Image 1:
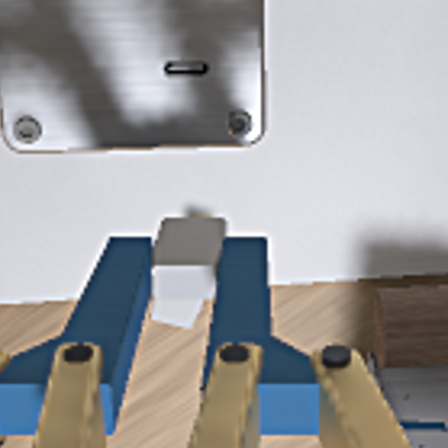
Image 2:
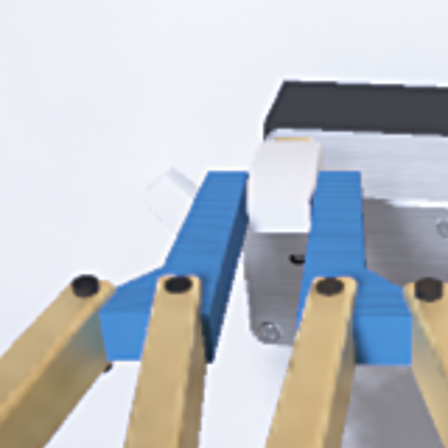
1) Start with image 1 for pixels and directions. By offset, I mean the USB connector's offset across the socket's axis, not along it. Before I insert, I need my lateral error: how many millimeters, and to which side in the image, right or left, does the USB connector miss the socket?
2 mm, right

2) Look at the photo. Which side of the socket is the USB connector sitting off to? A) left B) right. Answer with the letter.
B

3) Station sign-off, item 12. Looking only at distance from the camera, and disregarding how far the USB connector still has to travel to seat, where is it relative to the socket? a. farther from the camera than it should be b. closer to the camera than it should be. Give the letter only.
a

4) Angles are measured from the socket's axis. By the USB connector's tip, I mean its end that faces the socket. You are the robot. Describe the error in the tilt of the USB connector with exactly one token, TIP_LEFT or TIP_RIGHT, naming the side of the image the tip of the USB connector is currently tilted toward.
TIP_RIGHT

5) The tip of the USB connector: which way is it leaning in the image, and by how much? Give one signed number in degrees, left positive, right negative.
-6°
